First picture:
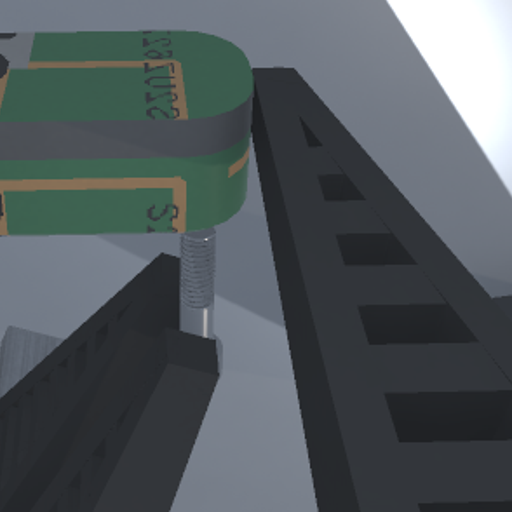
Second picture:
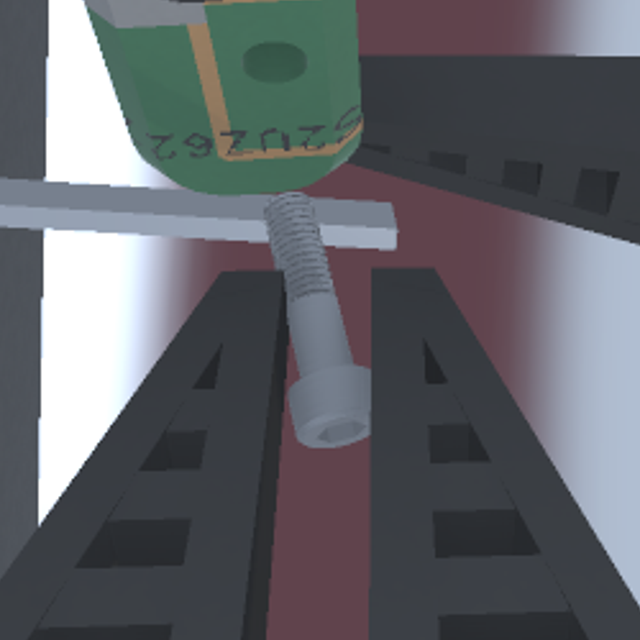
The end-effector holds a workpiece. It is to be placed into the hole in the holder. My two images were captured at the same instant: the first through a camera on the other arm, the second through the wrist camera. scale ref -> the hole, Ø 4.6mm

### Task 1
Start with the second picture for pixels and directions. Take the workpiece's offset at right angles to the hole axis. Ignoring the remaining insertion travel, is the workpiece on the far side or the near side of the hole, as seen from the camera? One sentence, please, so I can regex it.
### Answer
It is on the far side.
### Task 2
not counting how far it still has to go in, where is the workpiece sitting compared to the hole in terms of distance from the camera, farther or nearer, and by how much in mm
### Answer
farther, 13.7 mm
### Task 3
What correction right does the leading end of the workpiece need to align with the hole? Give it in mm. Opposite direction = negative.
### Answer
-0.6
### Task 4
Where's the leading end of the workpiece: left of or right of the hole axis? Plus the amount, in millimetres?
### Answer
Right, 0.6 mm
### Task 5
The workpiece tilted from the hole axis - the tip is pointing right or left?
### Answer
Left
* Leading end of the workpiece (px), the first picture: (198, 229)
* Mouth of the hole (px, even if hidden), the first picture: (74, 212)
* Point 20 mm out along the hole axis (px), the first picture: (81, 342)
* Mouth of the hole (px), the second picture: (274, 63)
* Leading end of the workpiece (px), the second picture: (287, 205)
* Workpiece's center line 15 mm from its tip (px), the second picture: (329, 380)
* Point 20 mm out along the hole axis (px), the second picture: (281, 325)
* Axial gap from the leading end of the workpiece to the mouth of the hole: 3.1 mm
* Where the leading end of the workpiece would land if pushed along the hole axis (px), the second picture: (286, 171)
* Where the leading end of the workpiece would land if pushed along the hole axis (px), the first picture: (198, 207)
